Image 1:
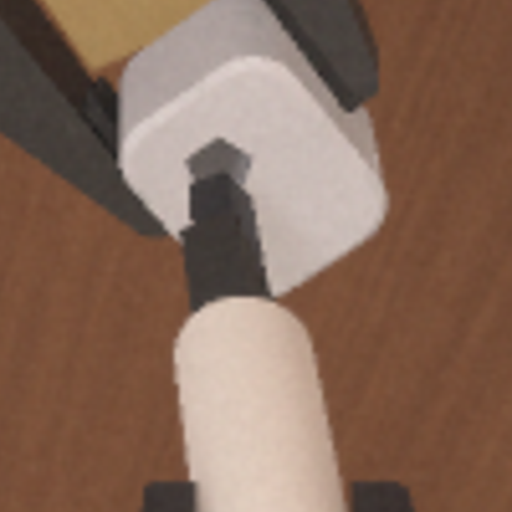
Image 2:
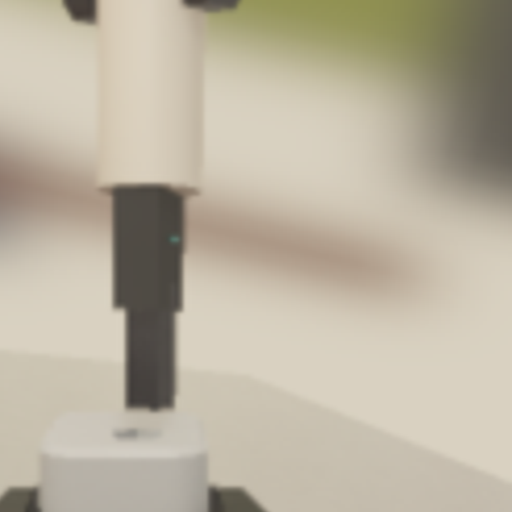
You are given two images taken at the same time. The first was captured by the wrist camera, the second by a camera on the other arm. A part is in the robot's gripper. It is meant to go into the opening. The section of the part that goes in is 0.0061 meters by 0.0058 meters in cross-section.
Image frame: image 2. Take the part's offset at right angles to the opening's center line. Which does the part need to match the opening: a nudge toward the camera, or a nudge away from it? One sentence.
It needs a nudge toward the camera.

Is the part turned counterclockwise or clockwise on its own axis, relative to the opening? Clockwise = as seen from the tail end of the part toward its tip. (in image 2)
Clockwise

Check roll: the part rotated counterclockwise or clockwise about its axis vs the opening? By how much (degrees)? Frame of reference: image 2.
Clockwise, 16 degrees

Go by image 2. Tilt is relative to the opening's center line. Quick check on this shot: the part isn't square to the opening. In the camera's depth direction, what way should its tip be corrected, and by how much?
Away from the camera, 6°

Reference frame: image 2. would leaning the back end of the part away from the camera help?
no

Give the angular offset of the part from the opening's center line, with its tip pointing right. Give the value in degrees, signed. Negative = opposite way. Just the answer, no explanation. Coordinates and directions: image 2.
-1
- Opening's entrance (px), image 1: (219, 168)
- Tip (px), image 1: (217, 197)
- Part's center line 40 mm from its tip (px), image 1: (265, 482)
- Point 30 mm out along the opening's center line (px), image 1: (233, 340)
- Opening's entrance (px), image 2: (137, 434)
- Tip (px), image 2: (147, 409)
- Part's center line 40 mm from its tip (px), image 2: (151, 39)
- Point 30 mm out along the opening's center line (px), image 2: (136, 157)
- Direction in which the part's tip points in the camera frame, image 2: [-0.01, 0.99, 0.14]
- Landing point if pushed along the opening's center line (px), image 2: (147, 432)
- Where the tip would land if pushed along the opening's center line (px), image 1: (215, 183)

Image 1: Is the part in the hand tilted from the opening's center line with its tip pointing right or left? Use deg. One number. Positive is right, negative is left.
-3
